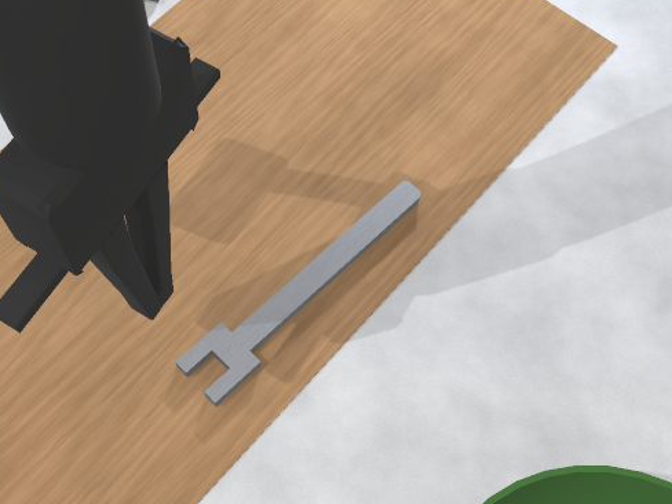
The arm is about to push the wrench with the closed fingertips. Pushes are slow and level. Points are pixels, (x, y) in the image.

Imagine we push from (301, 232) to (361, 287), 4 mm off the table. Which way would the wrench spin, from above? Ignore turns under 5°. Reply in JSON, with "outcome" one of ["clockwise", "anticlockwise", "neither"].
{"outcome": "clockwise"}
